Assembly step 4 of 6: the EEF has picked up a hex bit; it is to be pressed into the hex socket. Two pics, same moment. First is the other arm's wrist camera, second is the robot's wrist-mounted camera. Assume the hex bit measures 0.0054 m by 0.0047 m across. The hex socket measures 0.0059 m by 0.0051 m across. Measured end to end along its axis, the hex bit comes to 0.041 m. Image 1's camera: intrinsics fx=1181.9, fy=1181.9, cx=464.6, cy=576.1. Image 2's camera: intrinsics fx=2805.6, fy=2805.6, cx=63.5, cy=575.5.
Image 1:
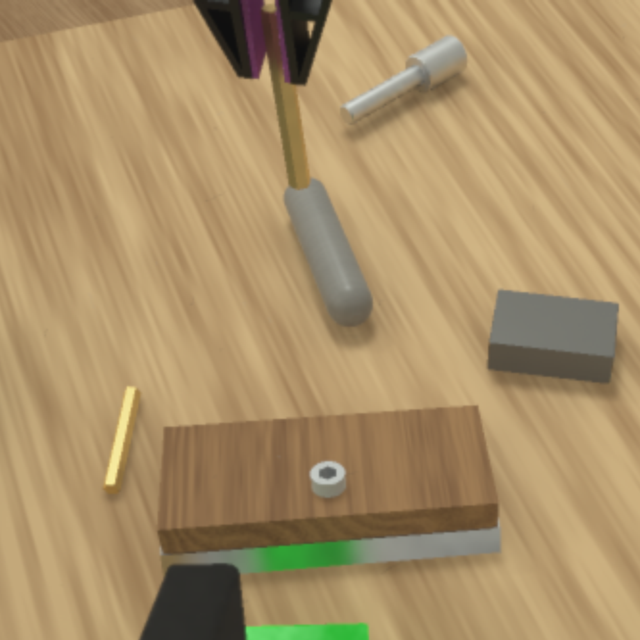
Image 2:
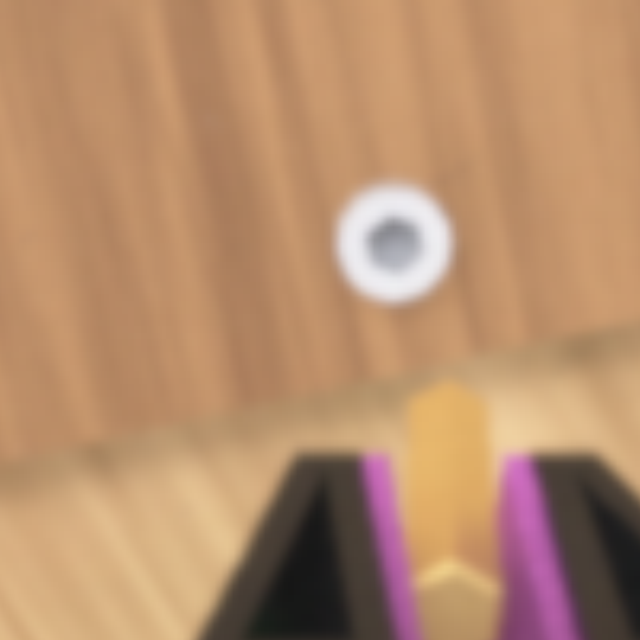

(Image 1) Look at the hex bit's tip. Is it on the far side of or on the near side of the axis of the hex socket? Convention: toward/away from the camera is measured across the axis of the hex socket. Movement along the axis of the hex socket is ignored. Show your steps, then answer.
Tip at (300, 185), hex socket at (327, 472)
Gap along the axis ≈ 88.3 mm
Pushed straight in, it lands at (326, 462)
Its miss has a component of 10.8 px to the far side
Scale that way ≈ 2.28 px/mm
Offset = 10.8 / 2.28 = 4.7 mm
Answer: far side
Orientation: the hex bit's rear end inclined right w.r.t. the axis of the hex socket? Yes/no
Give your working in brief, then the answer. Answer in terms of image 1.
Tip at (300, 185)
30 mm back along its center line: (279, 59)
If it were straight, that would be at (288, 59)
The difference has a component of 8.1 px left
At about 4.56 px/mm, that's 8.1 / 4.56 = 1.8 mm
Its rear end leans asin(1.8 / 30) = 3° that way, so its tip points right
Answer: no
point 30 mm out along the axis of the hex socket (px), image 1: (319, 391)
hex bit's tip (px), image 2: (448, 421)
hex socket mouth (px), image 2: (394, 245)
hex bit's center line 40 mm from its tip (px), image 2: (451, 610)
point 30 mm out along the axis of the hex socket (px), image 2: (412, 309)
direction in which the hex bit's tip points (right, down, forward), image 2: [0.13, -0.28, 0.95]
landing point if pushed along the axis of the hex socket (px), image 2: (383, 195)
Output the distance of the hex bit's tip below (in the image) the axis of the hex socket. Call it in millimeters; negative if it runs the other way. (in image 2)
-4.6
